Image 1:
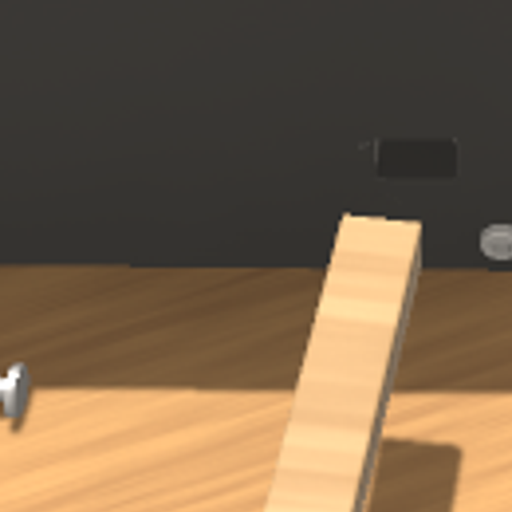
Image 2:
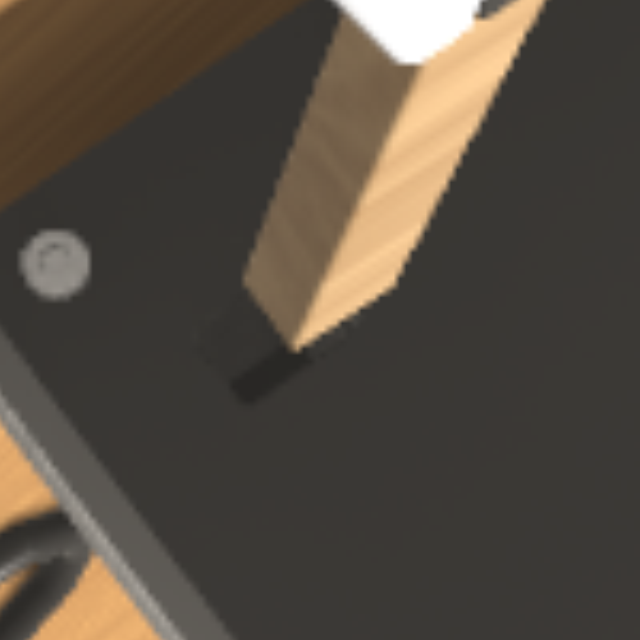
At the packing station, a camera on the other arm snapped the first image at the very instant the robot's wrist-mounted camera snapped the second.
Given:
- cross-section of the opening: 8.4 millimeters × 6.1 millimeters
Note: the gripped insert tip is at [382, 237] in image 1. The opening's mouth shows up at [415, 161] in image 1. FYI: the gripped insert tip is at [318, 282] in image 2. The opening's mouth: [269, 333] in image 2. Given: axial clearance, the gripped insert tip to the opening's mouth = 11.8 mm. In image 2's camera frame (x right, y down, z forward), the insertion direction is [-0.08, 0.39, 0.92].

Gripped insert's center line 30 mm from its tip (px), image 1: [323, 472]
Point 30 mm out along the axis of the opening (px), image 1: [397, 399]
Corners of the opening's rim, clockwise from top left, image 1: [373, 140], [455, 141], [457, 181], [376, 180]
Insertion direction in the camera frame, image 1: [0.01, -0.69, 0.72]
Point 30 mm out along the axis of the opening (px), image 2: [261, 183]
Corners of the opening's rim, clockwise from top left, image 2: [190, 334], [292, 262], [348, 333], [245, 406]
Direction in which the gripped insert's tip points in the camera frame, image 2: [-0.21, 0.39, 0.90]
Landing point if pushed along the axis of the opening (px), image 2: [318, 336]
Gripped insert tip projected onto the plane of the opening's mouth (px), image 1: [390, 147]
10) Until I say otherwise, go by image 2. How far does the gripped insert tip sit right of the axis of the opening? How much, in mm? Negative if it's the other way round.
3.2
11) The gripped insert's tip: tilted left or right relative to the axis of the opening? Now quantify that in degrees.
Left, 8°
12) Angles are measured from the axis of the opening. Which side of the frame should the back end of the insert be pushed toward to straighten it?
Left
